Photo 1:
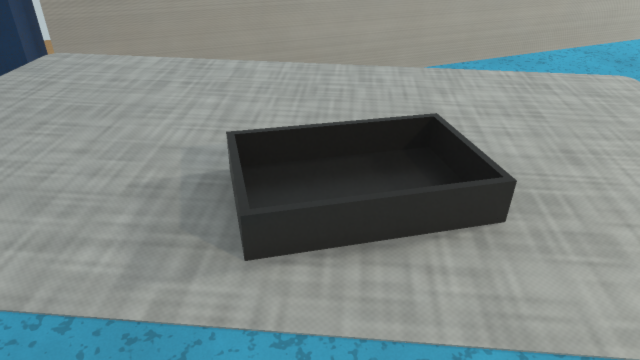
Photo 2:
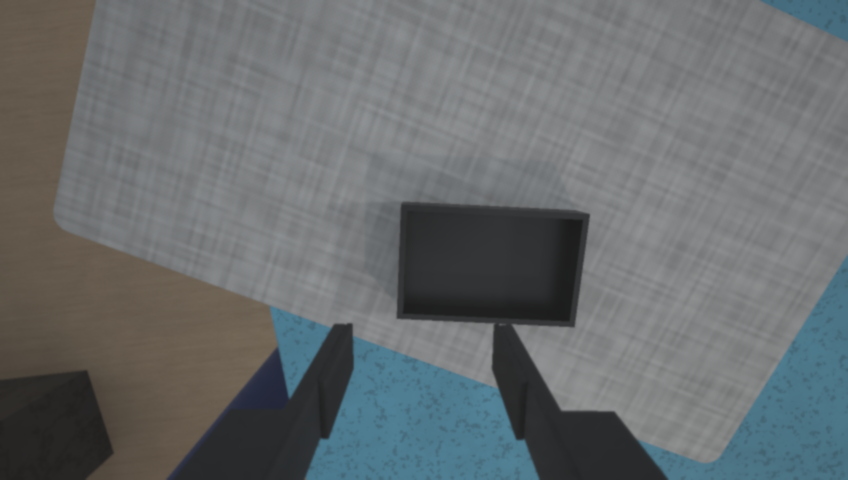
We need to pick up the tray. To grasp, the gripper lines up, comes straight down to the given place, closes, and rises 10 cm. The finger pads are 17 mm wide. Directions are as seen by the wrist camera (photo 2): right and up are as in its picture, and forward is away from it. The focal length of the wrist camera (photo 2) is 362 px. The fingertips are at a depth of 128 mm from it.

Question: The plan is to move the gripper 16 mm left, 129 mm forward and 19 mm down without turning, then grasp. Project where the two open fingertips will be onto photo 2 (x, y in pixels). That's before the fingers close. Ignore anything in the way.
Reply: (366, 318) and (435, 319)

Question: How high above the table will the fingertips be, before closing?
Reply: 10 mm

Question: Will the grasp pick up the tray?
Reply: No

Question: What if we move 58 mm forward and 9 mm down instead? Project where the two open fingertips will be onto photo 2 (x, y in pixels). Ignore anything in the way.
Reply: (375, 330) and (471, 331)

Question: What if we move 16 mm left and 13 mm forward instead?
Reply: (319, 336) and (445, 336)
